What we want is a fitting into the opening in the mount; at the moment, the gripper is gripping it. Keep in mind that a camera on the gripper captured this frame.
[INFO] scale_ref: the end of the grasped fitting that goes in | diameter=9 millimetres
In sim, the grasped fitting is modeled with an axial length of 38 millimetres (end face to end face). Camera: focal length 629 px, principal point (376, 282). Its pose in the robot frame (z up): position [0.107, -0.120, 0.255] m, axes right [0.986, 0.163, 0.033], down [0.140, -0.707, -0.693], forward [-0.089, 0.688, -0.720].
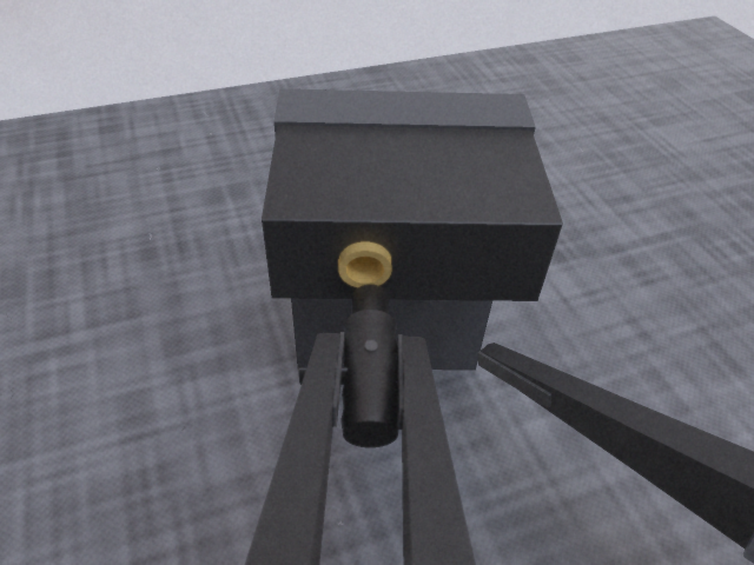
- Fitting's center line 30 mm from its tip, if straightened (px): (371, 398)
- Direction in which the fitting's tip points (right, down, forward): [-0.01, -0.75, 0.67]

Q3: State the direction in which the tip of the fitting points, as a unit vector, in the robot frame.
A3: [-0.17, 0.98, 0.04]

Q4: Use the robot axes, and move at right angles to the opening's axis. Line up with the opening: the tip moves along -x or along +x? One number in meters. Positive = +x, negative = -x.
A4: -0.0013
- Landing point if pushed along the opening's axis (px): (370, 283)
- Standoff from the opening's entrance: 0.0043 m

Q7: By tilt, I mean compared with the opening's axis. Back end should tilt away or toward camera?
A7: toward

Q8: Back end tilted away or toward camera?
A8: away

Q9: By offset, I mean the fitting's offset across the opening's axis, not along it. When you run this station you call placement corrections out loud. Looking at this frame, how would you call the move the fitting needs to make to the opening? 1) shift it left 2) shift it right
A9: 1

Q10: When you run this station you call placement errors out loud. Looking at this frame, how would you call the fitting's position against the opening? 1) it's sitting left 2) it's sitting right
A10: 2
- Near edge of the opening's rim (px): (365, 256)
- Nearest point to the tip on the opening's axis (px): (365, 282)
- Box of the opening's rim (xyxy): [346, 256, 384, 283]
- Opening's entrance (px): (365, 270)

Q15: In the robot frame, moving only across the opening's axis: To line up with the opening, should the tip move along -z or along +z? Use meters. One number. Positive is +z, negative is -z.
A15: 0.0046

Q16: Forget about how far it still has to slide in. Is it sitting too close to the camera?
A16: No

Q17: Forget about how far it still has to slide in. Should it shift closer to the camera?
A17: Yes

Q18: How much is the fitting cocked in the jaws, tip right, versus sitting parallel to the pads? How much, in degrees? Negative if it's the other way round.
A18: -2.1
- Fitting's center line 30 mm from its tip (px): (370, 401)
